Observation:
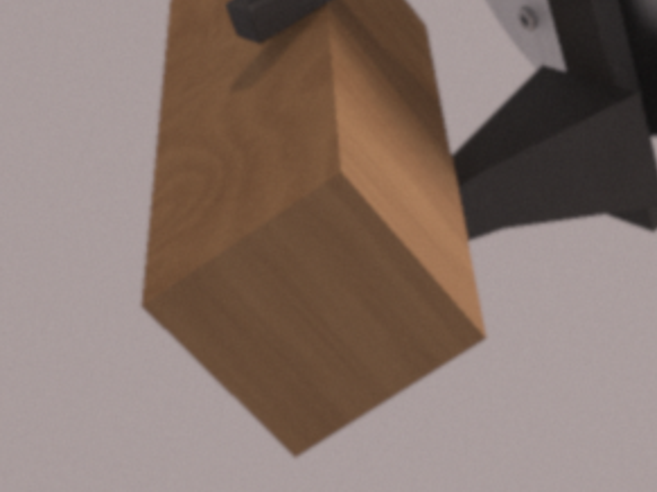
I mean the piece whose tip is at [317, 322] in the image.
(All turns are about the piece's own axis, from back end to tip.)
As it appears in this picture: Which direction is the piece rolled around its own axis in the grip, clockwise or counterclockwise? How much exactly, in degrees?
Counterclockwise, 19 degrees

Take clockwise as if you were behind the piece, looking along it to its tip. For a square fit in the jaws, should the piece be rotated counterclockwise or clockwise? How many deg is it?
Counterclockwise, 19 degrees

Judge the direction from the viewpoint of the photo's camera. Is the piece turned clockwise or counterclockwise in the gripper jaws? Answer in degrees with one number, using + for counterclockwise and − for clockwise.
19
